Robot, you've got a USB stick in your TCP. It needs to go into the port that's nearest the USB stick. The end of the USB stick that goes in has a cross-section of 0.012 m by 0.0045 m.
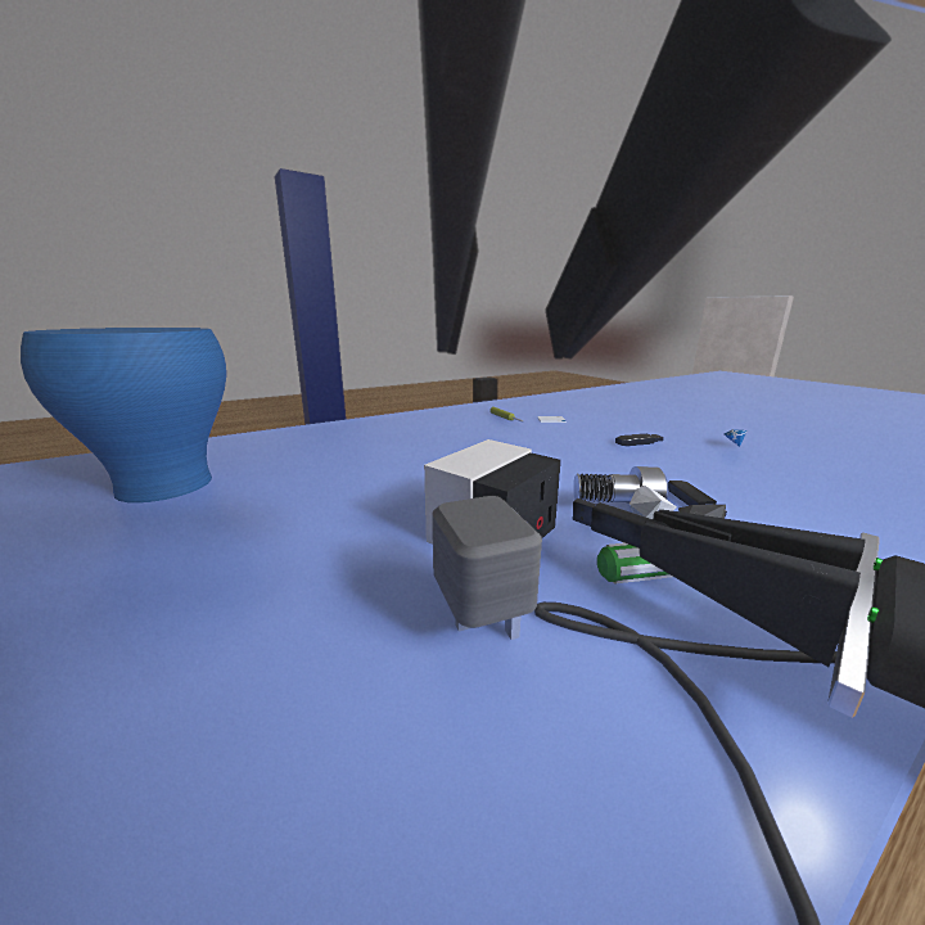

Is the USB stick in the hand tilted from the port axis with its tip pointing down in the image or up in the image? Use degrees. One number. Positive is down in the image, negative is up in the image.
-2
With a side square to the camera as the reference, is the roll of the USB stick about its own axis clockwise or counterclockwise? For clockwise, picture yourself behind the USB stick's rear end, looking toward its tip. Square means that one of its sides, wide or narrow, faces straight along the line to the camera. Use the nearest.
Counterclockwise
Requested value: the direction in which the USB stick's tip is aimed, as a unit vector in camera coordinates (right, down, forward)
[-0.72, -0.22, 0.66]
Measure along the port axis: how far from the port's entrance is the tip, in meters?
0.0199 m
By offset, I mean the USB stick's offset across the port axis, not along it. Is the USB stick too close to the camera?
No.
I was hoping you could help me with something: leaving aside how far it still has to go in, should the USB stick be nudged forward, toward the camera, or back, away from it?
forward
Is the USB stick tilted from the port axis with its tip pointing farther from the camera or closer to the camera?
Farther
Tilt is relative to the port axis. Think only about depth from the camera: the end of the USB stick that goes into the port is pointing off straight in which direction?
Away from the camera
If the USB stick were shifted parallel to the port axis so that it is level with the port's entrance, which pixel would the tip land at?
(542, 499)
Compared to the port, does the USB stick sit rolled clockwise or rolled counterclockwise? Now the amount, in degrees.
Hard to tell from this view: somewhere between 16° clockwise and 12° counterclockwise. I'd look again from closer, or from another side.
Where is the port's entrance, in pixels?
(542, 491)
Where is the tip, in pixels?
(574, 509)
